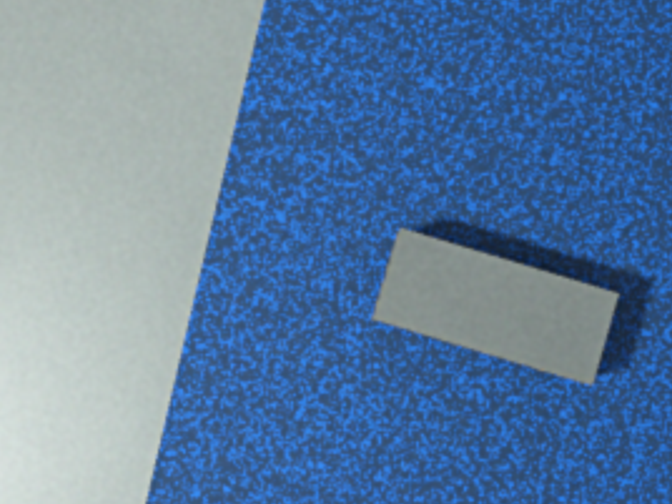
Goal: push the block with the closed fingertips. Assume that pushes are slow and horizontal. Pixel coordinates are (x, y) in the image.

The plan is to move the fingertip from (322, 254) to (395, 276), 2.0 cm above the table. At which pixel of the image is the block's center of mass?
(490, 306)

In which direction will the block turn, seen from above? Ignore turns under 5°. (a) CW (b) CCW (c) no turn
c
